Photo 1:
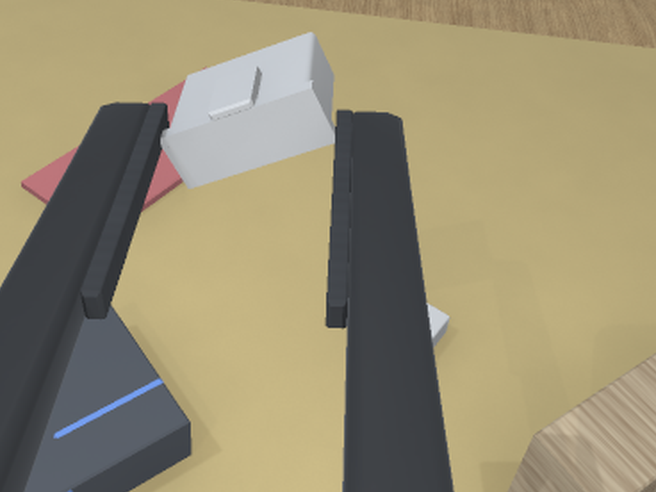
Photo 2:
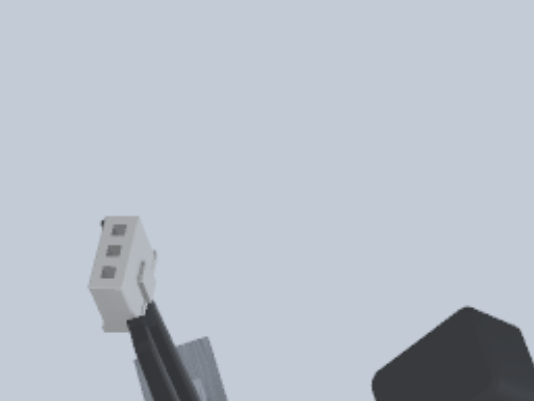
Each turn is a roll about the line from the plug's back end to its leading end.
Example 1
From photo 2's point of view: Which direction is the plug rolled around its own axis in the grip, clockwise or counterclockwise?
clockwise

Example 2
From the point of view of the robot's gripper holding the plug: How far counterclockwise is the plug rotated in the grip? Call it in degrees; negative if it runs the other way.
24

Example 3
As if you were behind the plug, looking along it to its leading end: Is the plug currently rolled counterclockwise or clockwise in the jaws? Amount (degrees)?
counterclockwise, 24 degrees

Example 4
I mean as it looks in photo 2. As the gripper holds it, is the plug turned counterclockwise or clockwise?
clockwise
